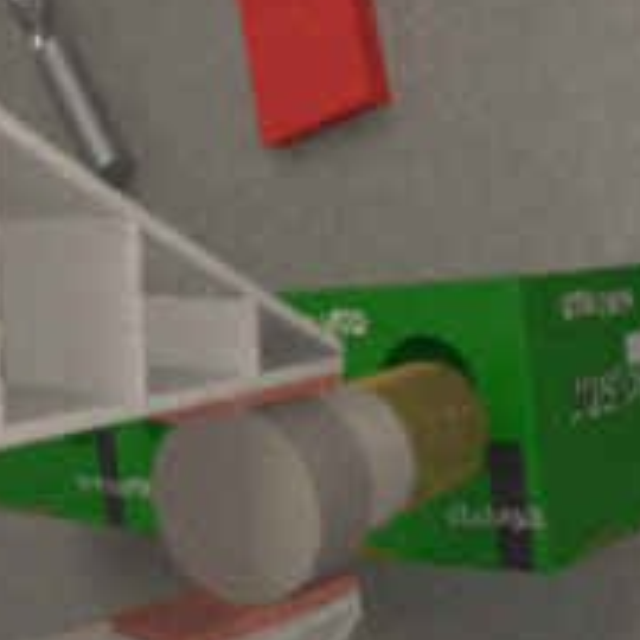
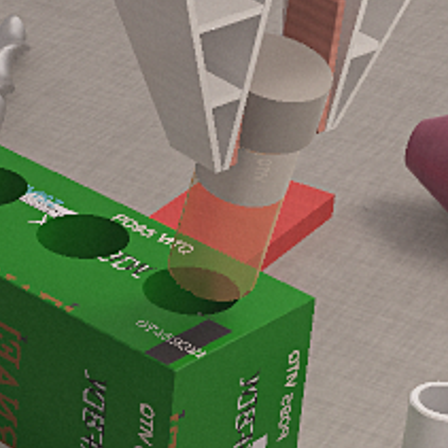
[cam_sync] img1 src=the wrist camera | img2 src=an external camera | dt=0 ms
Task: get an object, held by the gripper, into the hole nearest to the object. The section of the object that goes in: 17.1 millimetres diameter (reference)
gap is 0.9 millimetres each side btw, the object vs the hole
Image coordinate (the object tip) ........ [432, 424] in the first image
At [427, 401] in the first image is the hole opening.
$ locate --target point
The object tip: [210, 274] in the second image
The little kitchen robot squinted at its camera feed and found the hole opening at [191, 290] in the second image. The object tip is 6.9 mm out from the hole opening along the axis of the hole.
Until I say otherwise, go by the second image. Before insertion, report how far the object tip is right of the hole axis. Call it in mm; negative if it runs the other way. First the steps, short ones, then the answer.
Tip at [210, 274], hole at [191, 290]
Gap along the axis ≈ 6.9 mm
Pushed straight in, it lands at [207, 306]
Its miss has a component of 18.0 px right
Scale that way ≈ 5.25 px/mm
Offset = 18.0 / 5.25 = 3.4 mm
=> +3.4
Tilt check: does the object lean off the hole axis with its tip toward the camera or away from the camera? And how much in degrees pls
9° away
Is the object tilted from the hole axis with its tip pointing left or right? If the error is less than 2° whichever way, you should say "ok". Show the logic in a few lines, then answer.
Tip at [210, 274]
30 mm back along its center line: [250, 147]
If it were straight, that would be at [224, 129]
The difference has a component of 27.2 px right
At about 5.6 px/mm, that's 27.2 / 5.6 = 4.9 mm
Its tail end leans asin(4.9 / 30) = 9° that way, so its tip points left
=> Left
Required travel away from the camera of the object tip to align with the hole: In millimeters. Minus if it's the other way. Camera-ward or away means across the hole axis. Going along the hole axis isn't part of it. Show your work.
The second image: tip at [210, 274], hole at [191, 290]
The first image: tip at [432, 424], hole at [427, 401]
Let g be the gap along the axis, d the offset away from the second image's camera, and s the offset to the right in the second image
s ≈ 3.4 mm
In the second image it looks 3.3 mm out along the axis: 0.87 g + 0.49 d = 3.3
In the first image it looks 3.1 mm across the axis (down is positive): -0.87 d - 0.49 s = 3.1
Solving: g = 6.9 mm, d = -5.5 mm
=> +5.5
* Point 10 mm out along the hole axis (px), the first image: [381, 411]
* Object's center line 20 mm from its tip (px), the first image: [361, 453]
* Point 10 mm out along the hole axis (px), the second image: [195, 244]
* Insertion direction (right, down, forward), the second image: [-0.02, 0.83, 0.55]
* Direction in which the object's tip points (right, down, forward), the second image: [-0.16, 0.71, 0.68]
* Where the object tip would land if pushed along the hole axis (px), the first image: [463, 416]
